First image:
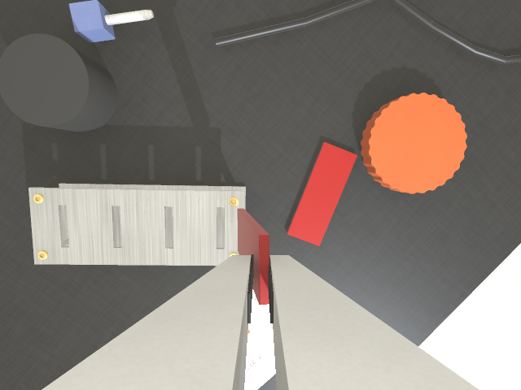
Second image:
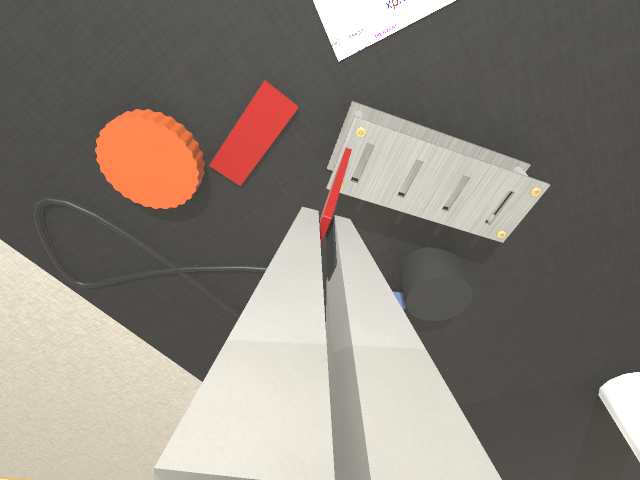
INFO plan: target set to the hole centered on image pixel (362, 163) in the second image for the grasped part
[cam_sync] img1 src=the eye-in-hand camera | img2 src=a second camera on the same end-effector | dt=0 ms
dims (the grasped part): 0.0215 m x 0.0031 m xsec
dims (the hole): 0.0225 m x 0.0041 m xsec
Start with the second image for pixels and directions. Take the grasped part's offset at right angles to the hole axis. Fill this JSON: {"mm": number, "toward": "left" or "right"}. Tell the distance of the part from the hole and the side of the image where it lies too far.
{"mm": 10, "toward": "left"}
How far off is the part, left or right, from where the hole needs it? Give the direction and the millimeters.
10 mm left
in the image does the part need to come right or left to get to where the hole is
right
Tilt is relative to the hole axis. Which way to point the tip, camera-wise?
Toward the camera.
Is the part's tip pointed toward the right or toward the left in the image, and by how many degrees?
Toward the right, 9°
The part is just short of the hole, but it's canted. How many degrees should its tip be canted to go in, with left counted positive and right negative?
+9°
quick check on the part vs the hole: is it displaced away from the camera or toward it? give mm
toward the camera, 3 mm
